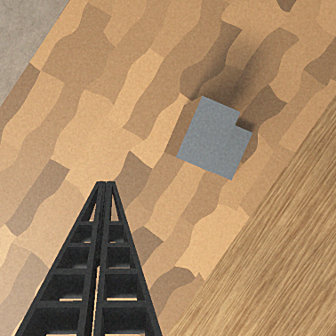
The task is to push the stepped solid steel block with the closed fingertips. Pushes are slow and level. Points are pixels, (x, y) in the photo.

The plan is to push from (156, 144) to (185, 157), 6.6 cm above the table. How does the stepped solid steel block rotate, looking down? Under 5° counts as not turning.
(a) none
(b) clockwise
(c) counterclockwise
c

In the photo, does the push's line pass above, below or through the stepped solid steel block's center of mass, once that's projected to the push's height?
Below it

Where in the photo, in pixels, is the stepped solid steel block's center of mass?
(200, 136)

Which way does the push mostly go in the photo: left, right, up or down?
right
